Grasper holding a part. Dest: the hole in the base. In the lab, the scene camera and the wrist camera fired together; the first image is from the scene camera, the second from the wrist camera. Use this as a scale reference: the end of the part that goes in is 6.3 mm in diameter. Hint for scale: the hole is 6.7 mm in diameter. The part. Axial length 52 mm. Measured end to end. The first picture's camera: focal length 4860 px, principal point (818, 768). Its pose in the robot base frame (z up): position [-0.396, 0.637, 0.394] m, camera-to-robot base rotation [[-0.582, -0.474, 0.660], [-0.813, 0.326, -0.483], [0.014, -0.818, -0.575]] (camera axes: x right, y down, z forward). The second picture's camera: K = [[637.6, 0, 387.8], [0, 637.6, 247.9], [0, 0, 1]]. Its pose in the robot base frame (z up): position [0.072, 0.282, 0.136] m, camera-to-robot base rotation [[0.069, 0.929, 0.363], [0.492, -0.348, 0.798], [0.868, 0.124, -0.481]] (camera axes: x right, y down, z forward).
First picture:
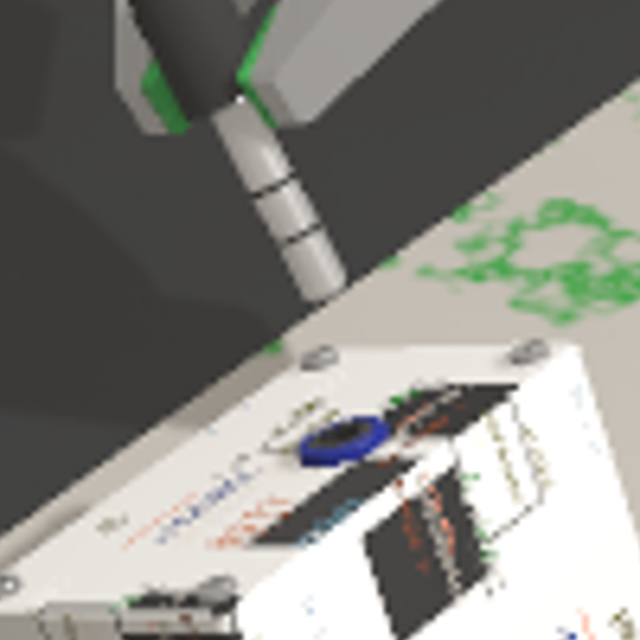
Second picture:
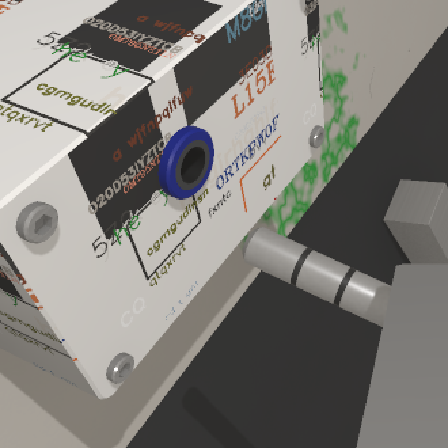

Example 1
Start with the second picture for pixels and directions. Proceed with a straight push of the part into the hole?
Not yet. Swing the part's tail end 3 degrees toward the top of the picture and 9 degrees nearer to the camera, pivoting on its tip. Move the part 8 mm toward the top of the picture and 3 mm further from the camera. Then guide it straight in.

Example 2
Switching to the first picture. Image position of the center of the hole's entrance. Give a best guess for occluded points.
(340, 435)

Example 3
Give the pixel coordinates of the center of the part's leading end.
(329, 294)

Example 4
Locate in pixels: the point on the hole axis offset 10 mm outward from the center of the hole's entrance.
(317, 367)

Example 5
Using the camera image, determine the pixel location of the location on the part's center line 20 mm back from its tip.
(262, 163)

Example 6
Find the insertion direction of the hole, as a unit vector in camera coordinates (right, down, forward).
[0.26, 0.87, 0.41]

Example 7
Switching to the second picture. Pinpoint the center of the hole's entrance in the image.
(193, 165)

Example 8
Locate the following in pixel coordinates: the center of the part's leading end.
(249, 242)

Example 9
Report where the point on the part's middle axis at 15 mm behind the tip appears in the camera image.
(333, 281)

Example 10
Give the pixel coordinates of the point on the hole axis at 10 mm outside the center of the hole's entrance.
(242, 184)

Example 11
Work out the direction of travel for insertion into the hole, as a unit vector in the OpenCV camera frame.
[-0.90, -0.35, 0.25]

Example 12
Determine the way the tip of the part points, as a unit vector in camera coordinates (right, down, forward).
[-0.91, -0.41, 0.09]

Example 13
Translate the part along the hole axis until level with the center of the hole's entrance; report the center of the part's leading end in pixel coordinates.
(163, 207)

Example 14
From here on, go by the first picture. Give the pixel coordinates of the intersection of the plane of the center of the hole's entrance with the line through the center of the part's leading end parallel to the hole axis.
(366, 406)
